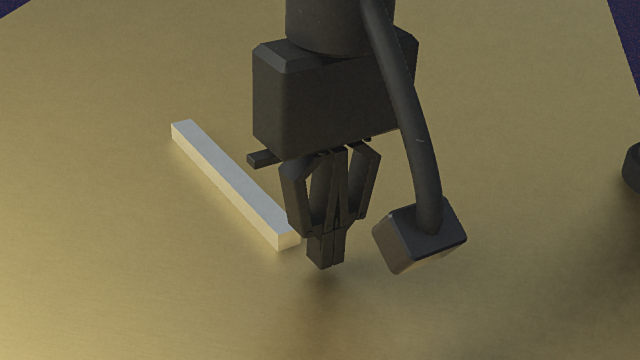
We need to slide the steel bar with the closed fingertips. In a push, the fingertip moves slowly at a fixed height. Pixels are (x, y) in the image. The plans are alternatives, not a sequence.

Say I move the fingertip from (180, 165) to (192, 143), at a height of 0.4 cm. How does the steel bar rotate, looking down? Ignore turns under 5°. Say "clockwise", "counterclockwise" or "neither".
clockwise

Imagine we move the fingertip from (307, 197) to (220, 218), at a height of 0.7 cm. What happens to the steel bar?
It slides, and turns clockwise by about 30° (seen from above).

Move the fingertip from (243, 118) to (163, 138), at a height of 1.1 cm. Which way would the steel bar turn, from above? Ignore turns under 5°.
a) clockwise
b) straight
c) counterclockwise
c

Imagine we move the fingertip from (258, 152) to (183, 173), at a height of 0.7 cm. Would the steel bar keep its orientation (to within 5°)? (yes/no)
no

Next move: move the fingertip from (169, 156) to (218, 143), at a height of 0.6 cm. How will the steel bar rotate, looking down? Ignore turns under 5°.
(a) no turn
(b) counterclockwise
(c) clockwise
c
